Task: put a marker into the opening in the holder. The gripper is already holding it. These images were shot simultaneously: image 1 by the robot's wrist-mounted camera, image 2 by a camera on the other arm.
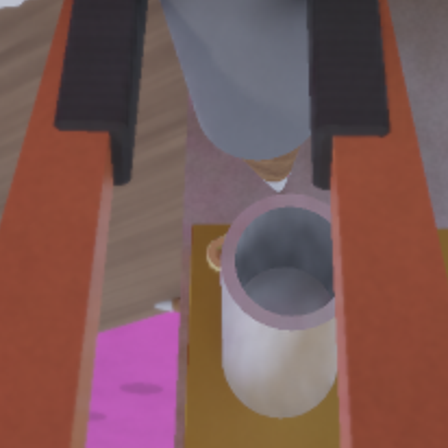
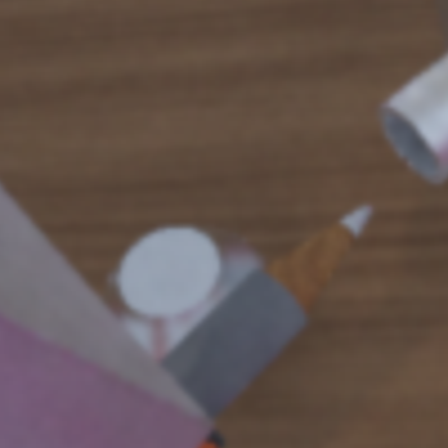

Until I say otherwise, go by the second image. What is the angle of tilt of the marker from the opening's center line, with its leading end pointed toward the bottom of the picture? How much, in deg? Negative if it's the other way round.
-5

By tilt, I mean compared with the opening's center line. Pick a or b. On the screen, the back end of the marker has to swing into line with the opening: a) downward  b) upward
b

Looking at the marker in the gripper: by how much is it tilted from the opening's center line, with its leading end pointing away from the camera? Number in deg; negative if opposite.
4

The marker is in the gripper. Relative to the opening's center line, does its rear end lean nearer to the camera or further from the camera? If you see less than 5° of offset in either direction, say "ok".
ok

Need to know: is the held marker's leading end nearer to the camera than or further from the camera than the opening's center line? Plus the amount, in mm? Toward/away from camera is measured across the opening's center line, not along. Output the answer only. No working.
2.8 mm further
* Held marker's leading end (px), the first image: [278, 185]
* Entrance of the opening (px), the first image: [291, 260]
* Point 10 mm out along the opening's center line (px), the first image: [294, 232]
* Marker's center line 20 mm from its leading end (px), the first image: [262, 113]
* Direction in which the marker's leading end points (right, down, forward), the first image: [0.11, 0.52, 0.85]
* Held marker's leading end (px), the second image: [369, 208]
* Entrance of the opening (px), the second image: [410, 144]
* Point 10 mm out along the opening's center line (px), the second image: [368, 177]
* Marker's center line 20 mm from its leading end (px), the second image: [292, 283]
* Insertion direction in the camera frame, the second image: [0.70, -0.59, 0.41]
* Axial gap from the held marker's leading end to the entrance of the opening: 12.7 mm
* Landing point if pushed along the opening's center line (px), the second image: [421, 166]
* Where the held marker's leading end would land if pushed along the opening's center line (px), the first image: [275, 224]
